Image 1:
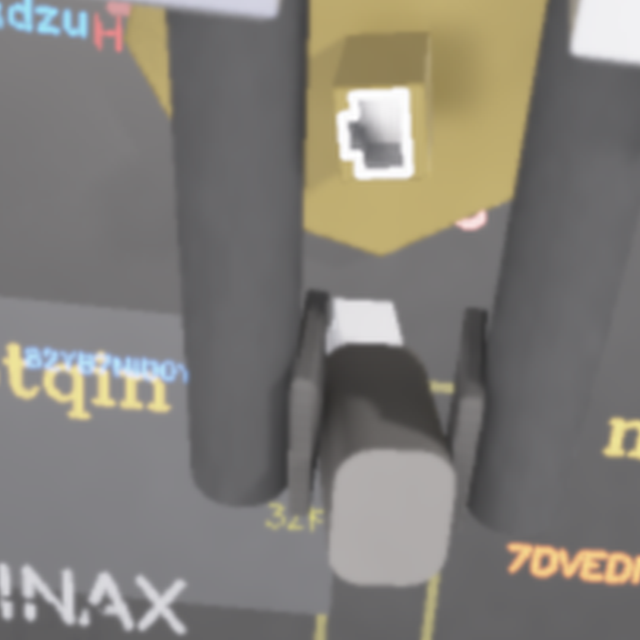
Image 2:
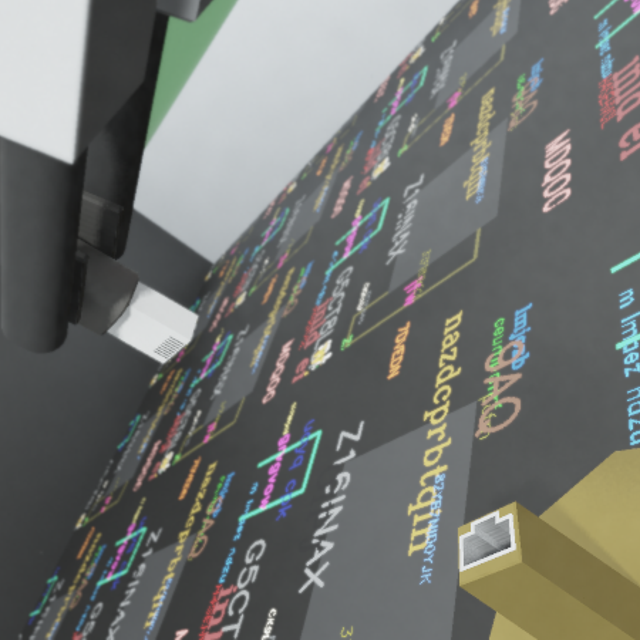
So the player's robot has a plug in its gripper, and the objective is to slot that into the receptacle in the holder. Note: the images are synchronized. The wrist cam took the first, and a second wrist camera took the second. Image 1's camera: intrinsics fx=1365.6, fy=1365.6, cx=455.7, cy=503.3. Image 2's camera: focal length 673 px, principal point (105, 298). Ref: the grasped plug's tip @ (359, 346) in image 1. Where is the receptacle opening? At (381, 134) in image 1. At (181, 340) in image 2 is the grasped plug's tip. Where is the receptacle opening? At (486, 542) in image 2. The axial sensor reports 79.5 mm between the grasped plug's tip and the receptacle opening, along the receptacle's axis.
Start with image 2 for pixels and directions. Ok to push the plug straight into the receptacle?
No. Tilt the plug's back end 5 degrees up in the image and 7 degrees farther from the camera, pivoting on its tip. Turn it 9 degrees counterclockwise, as seen from its back end. Shift the plug 1 mm up in the image. Then push it straight in.
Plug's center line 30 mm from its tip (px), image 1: (382, 470)
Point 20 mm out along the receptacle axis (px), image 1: (375, 174)
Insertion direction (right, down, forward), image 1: [0.00, -0.54, 0.84]
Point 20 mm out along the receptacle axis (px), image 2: (411, 491)
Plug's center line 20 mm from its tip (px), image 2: (100, 294)
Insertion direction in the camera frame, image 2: [0.82, 0.57, 0.03]
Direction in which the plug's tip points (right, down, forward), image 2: [0.86, 0.49, 0.15]
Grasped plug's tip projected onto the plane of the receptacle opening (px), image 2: (483, 548)
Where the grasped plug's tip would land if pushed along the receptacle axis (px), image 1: (389, 138)
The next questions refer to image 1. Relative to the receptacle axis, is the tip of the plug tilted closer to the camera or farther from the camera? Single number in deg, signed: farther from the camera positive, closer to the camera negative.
3
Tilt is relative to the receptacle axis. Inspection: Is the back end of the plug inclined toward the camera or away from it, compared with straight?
The back end is inclined 3° toward the camera.
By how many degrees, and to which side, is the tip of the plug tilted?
8° to the left
